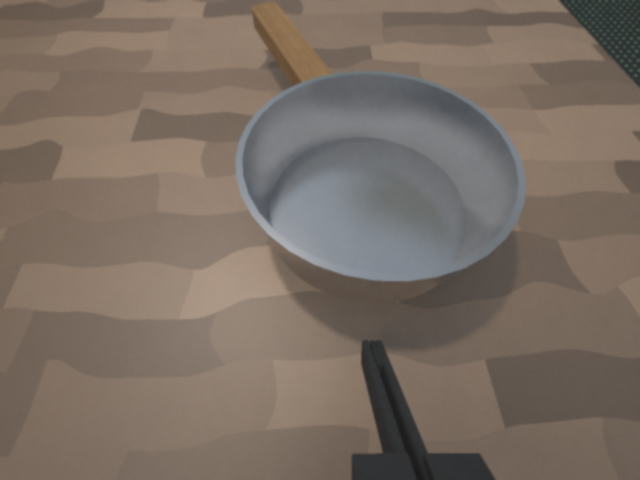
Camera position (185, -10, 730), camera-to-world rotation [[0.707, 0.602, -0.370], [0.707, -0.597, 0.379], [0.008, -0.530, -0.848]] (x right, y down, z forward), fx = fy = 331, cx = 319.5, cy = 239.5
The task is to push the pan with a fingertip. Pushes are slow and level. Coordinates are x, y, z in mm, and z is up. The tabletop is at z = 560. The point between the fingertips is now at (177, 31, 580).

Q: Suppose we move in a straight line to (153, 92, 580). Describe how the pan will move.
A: It slides, and turns counterclockwise by about 15° (seen from above).
